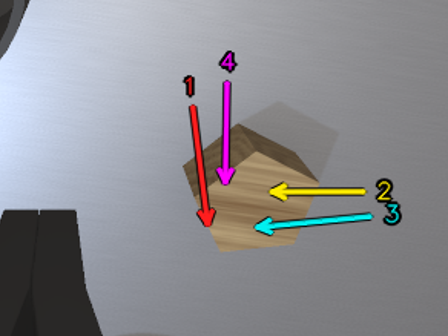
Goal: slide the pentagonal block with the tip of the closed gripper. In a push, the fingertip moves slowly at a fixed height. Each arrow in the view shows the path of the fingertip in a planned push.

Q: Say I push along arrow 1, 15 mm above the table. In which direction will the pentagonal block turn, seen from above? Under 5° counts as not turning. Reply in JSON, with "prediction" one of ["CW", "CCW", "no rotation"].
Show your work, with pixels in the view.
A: The push goes from (192, 107) to (207, 223).
In the view, it goes mostly down.
The center of mass is at (247, 189).
The push's line passes left of the center of mass.
Pushing down, left of the center of mass, turns it counterclockwise.
Answer: {"prediction": "CCW"}
